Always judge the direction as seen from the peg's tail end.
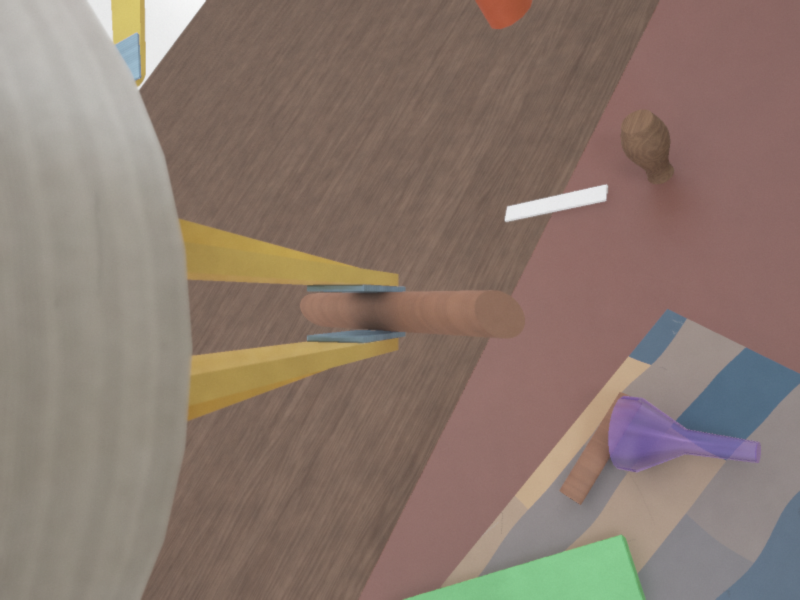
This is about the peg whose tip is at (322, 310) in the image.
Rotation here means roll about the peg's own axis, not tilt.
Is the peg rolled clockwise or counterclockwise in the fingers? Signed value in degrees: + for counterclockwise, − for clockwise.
-17
